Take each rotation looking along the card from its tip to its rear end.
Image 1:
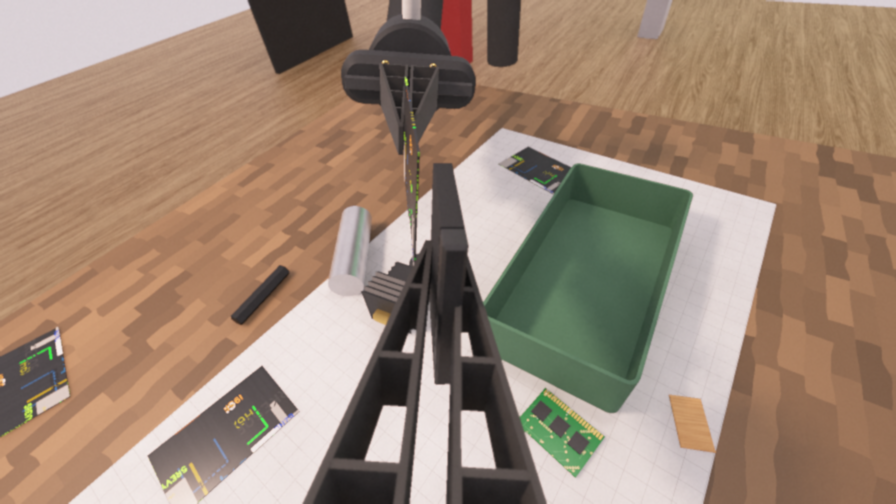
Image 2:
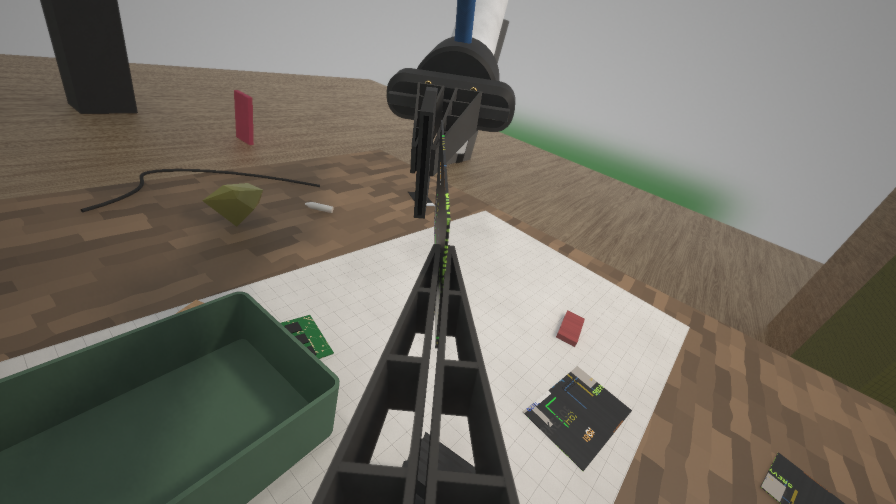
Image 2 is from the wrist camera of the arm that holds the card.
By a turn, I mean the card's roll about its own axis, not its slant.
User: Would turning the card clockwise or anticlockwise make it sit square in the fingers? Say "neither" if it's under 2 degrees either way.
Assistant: neither
